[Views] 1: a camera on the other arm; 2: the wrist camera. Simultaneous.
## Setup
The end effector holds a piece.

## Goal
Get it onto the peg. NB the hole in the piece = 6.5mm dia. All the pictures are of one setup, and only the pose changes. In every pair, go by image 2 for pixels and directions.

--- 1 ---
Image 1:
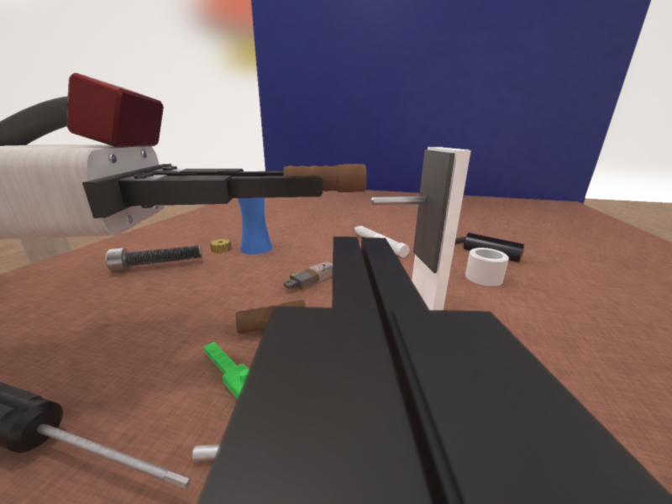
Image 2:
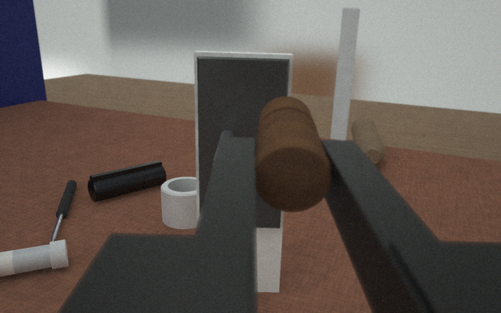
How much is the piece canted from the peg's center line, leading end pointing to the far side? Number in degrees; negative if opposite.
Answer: 0
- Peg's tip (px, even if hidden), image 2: (220, 166)
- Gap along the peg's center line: 11.2 mm

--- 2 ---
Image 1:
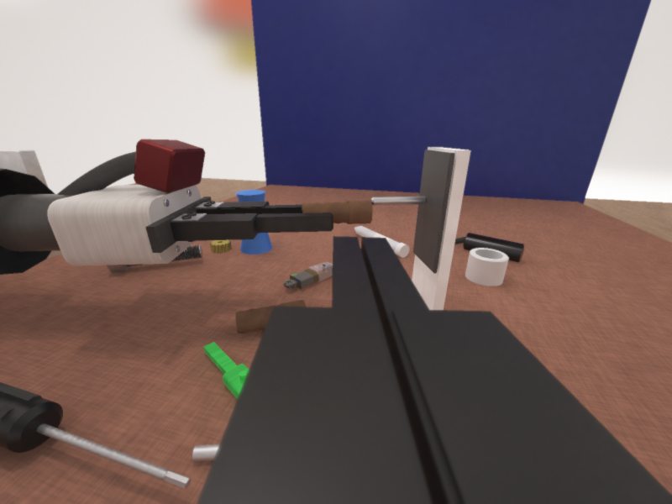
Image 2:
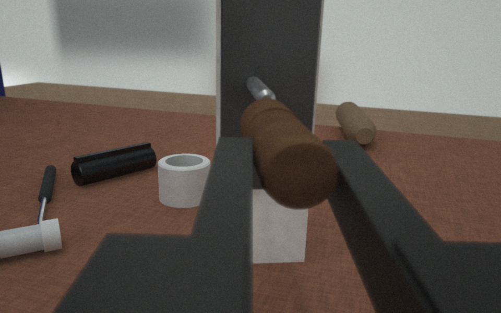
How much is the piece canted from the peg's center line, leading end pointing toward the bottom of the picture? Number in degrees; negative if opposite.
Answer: 0
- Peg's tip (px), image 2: (266, 99)
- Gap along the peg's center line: 0.6 mm

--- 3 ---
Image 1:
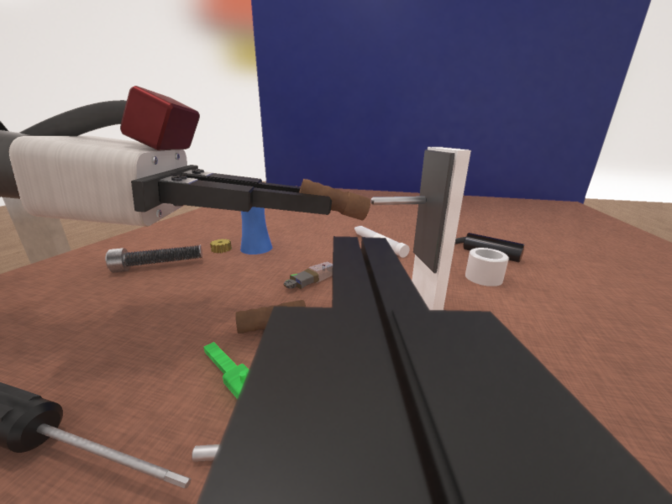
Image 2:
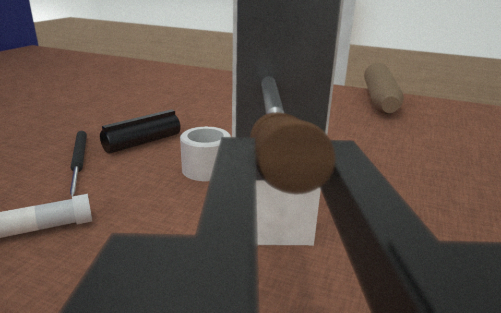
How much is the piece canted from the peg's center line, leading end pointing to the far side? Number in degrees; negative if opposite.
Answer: 18
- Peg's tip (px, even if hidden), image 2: (275, 117)
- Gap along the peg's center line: 3.8 mm

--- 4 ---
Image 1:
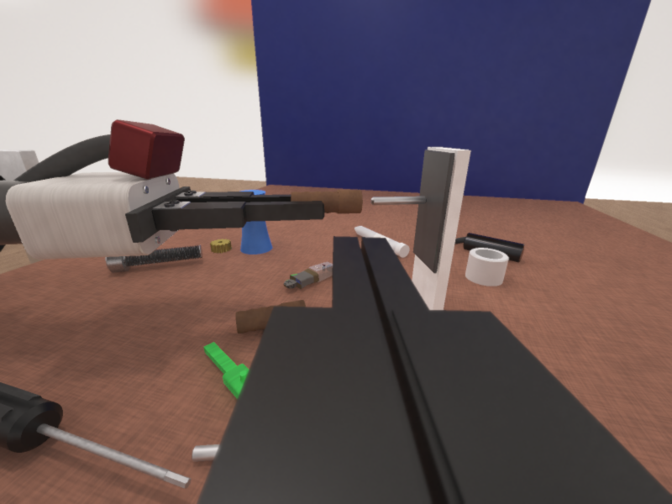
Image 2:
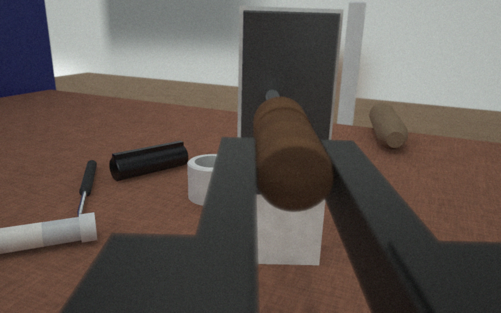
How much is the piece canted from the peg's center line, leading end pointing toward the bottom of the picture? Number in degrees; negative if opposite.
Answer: 0
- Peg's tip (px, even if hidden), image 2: (278, 117)
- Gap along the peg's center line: 8.3 mm

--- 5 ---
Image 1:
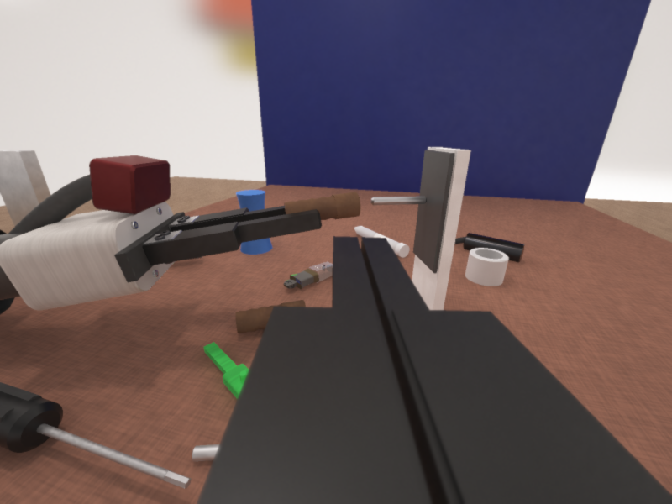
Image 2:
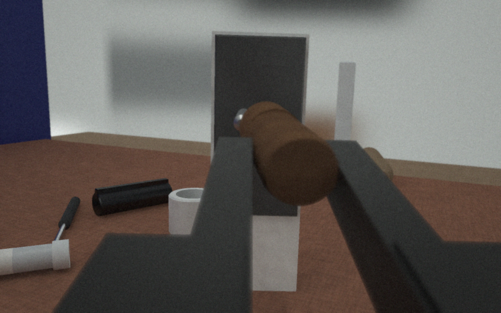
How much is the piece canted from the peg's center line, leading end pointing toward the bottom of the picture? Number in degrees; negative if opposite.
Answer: -5
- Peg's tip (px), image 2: (241, 123)
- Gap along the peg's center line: 12.4 mm

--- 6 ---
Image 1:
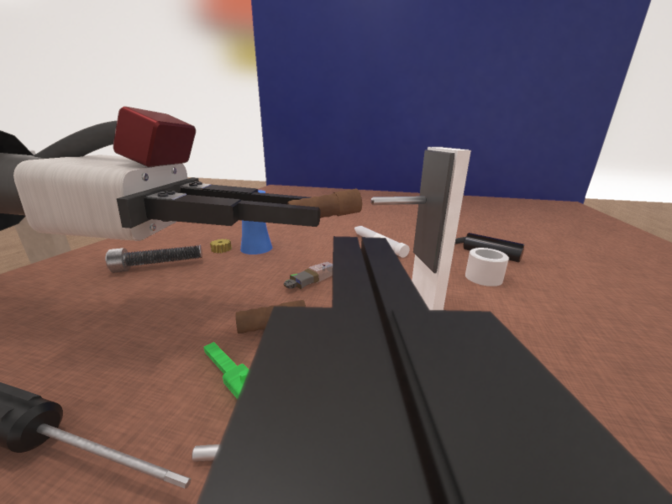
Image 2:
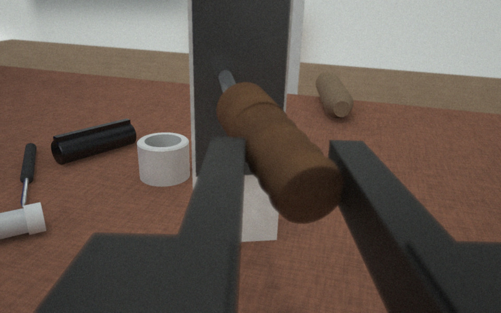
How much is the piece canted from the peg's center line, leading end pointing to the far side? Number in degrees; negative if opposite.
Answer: -10
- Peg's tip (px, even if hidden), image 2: (234, 102)
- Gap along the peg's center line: 10.5 mm
